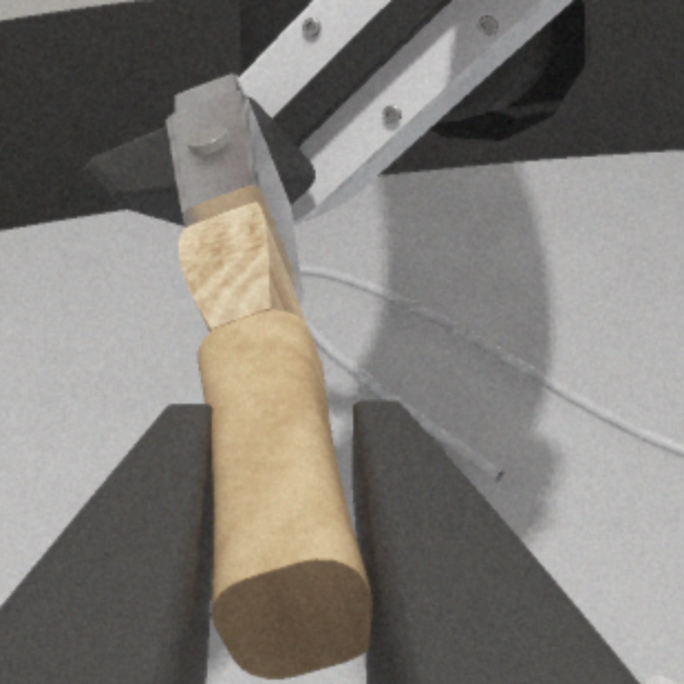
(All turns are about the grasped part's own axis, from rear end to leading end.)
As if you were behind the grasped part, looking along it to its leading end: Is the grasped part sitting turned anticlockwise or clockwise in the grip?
Anticlockwise
